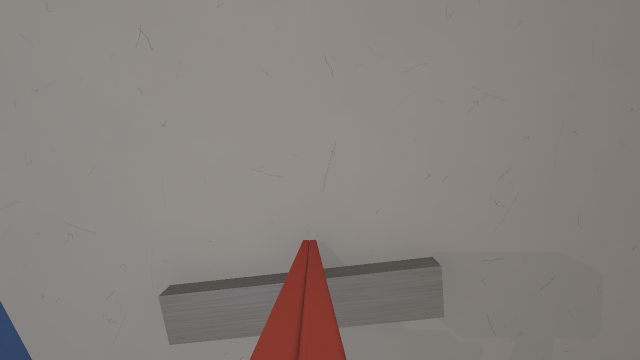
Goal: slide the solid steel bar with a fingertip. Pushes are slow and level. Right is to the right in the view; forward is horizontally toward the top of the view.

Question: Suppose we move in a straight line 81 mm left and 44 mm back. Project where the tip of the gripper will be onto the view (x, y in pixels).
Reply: (194, 307)

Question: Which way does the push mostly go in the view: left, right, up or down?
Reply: left

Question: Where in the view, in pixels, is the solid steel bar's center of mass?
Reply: (301, 300)

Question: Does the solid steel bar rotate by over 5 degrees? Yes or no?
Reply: Yes
